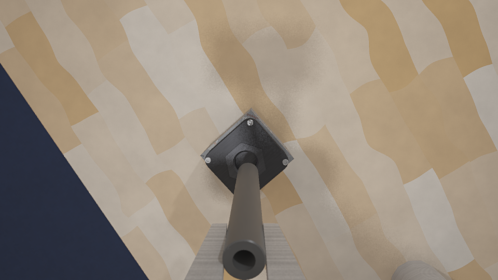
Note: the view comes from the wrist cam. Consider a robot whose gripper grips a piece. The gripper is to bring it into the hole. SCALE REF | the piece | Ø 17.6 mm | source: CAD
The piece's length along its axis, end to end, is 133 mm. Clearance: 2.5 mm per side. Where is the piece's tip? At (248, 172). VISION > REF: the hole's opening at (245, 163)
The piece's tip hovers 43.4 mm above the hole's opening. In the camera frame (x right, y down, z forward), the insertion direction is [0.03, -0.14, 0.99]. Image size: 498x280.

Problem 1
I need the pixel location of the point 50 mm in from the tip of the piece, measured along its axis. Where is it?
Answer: (247, 191)
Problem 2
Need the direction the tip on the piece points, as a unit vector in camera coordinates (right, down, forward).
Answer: [0.02, -0.14, 0.99]
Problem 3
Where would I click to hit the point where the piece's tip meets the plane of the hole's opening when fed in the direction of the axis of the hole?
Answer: (248, 161)
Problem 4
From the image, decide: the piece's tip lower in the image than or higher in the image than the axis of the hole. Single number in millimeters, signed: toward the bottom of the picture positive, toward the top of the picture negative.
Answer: -2
